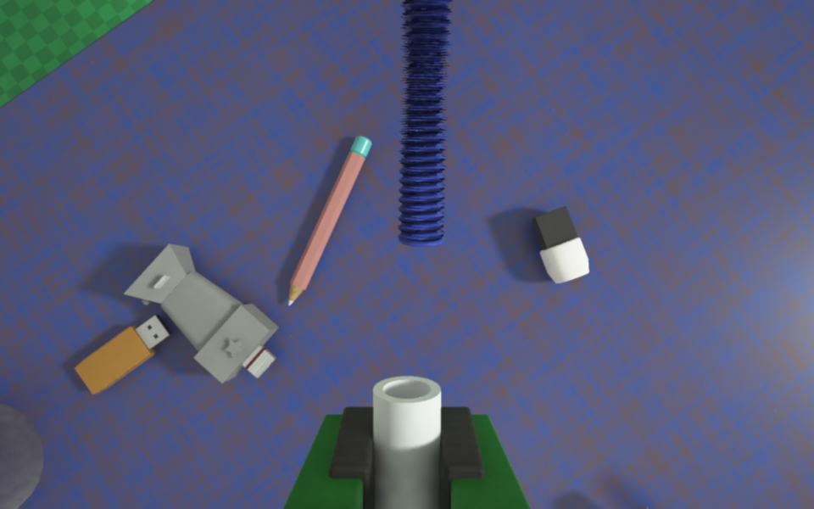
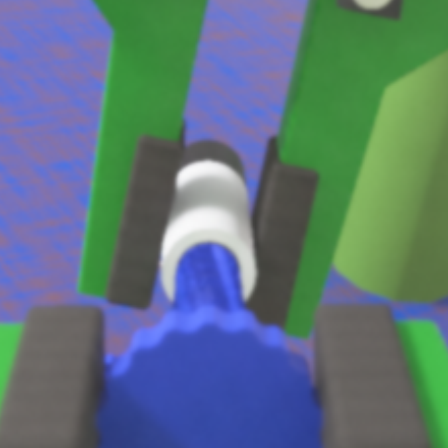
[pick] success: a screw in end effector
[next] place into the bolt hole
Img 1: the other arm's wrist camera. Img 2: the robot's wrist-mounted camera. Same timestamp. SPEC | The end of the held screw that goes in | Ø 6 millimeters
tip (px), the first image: (420, 241)
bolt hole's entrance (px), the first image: (406, 388)
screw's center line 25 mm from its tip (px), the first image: (425, 31)
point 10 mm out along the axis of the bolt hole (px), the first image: (406, 322)
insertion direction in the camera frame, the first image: [0.00, 0.98, 0.18]
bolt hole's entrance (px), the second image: (208, 272)
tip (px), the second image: (207, 275)
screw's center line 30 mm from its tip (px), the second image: (209, 387)
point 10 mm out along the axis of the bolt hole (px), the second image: (208, 307)
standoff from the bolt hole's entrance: 23 mm
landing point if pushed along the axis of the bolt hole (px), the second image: (207, 200)
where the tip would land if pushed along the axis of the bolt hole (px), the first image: (420, 411)
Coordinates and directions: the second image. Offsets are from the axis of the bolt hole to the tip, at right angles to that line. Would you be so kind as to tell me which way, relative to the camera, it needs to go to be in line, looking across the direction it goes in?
Away from the camera
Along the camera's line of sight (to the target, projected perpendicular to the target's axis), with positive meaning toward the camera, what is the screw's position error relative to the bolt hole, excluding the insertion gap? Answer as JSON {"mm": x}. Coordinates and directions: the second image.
{"mm": 8}
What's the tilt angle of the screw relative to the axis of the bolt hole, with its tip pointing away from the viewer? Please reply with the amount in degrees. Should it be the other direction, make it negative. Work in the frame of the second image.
5
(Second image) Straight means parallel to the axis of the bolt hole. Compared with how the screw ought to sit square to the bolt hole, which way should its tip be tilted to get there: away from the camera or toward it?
Toward it
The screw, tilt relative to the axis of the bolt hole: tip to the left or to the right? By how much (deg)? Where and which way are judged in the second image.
0 degrees
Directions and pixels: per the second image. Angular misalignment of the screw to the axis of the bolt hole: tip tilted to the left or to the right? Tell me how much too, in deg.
0 degrees
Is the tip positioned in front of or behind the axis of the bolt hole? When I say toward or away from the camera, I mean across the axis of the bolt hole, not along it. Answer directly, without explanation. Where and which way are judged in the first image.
in front
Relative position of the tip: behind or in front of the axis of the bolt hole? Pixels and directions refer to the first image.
in front
